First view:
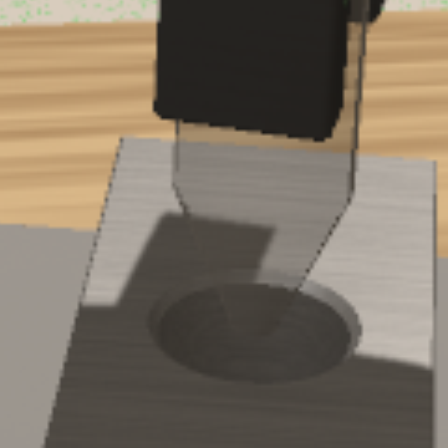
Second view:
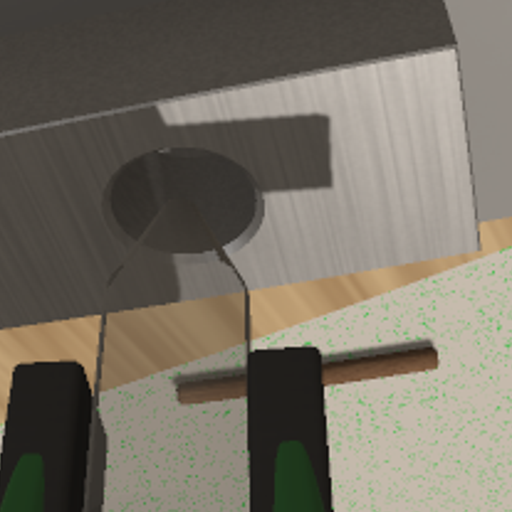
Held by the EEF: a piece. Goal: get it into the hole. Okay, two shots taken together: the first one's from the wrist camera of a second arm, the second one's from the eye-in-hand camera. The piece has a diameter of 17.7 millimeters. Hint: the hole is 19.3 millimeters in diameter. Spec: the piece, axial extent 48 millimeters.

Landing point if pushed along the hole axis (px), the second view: (180, 209)
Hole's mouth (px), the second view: (183, 209)
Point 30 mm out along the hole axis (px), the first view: (273, 54)
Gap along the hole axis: 0.2 mm
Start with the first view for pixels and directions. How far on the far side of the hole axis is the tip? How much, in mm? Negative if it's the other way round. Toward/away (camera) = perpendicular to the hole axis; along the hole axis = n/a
-0.4
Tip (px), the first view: (254, 325)
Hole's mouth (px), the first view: (255, 324)
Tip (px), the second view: (180, 210)
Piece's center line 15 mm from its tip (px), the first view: (262, 193)
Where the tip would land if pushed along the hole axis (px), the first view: (254, 326)
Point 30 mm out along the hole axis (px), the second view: (177, 393)
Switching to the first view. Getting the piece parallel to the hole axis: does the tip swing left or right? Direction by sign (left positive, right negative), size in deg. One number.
0
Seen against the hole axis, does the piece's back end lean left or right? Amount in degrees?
0°
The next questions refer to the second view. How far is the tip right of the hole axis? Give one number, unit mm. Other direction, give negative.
-0.4
